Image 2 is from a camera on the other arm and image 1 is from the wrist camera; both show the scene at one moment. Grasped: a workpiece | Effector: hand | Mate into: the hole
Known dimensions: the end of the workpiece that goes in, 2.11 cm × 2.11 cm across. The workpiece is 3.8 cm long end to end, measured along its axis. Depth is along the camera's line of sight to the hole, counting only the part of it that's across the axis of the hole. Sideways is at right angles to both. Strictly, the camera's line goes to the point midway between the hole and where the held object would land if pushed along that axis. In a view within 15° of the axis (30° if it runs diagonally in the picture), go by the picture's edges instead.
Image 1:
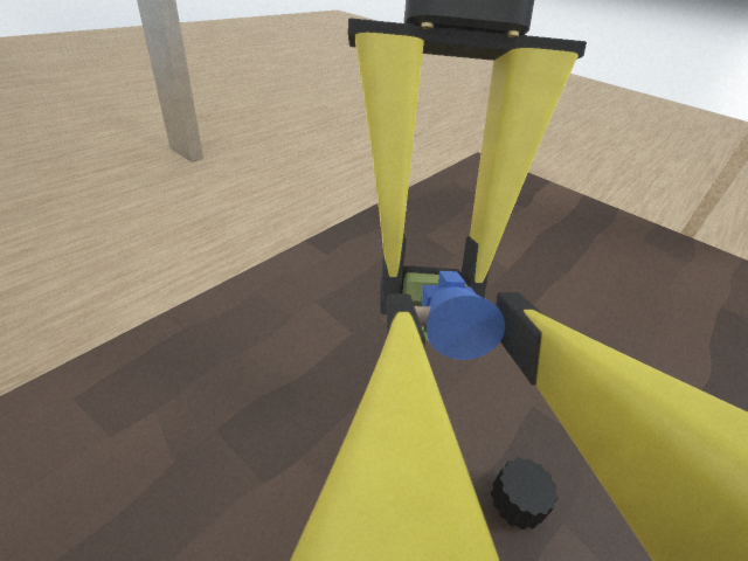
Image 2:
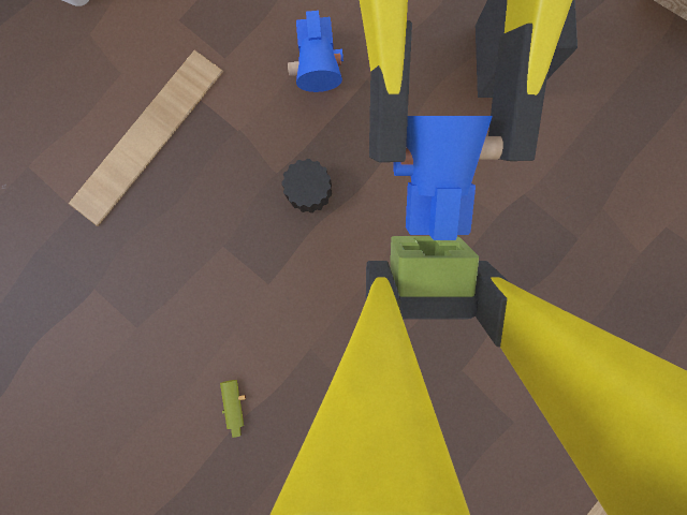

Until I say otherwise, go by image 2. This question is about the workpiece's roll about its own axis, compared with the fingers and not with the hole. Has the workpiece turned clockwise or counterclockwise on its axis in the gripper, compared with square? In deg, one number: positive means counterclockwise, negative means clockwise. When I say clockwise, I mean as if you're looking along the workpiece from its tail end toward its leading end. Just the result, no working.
-3
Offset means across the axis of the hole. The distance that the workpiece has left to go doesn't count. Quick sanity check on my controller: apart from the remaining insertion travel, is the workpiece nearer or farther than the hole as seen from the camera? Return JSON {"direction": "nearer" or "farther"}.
{"direction": "nearer"}
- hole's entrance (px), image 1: (435, 312)
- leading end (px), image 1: (445, 293)
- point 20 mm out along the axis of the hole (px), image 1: (443, 329)
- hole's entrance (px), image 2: (431, 246)
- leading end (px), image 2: (437, 232)
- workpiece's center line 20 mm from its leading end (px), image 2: (441, 174)
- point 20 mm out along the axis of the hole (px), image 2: (435, 195)
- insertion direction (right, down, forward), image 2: [0.00, 0.95, 0.33]
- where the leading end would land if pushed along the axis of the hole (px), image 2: (435, 256)
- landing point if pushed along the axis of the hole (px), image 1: (441, 287)
